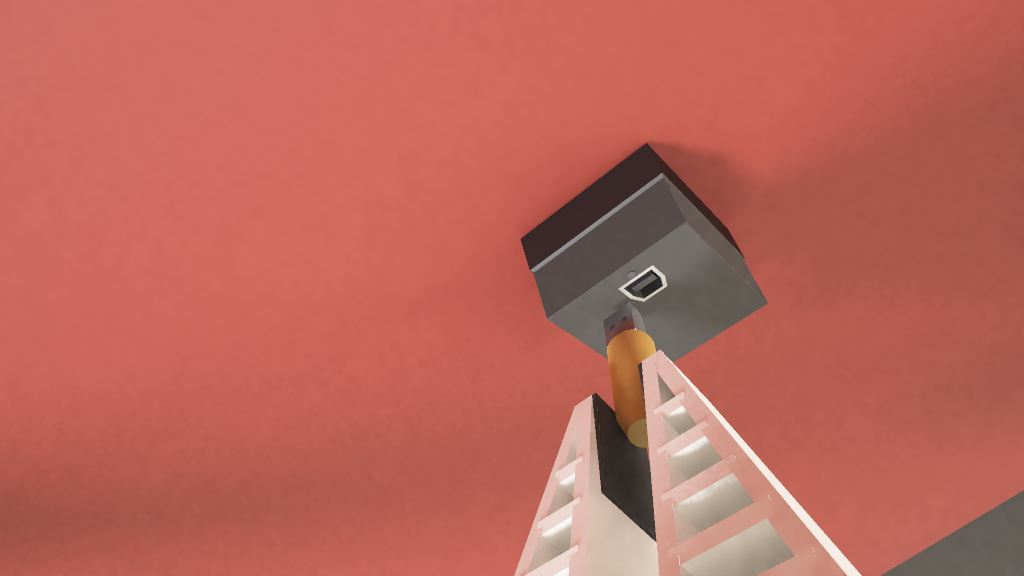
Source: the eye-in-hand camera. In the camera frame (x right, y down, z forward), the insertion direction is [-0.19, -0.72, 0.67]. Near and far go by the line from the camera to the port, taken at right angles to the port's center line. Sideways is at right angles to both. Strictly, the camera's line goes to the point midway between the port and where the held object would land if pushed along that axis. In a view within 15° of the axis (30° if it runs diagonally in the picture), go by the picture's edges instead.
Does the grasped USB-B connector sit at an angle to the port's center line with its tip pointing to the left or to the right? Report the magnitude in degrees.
5 degrees right

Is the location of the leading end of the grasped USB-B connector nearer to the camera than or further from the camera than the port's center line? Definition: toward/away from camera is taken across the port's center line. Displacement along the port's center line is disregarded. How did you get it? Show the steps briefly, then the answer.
Tip at (625, 320), port at (645, 285)
Gap along the axis ≈ 5.6 mm
Pushed straight in, it lands at (618, 303)
Its miss has a component of 6.9 px further from the camera
Scale that way ≈ 2.55 px/mm
Offset = 6.9 / 2.55 = 2.7 mm
Final answer: Further

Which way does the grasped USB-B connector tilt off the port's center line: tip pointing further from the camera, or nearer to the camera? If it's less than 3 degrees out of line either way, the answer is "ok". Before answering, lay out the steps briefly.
If it were straight, the grasped USB-B connector would be seen about 53° from end-on
It's seen about 32° from end-on
Its back end leans 53 - 32 = 21° nearer to the camera, so its tip points further from the camera
Final answer: Further

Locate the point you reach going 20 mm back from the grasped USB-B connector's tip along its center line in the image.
(634, 368)

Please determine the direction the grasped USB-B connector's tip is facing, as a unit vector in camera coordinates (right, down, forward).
[0.03, -0.49, 0.87]

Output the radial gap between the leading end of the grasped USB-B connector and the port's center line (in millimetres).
8.1
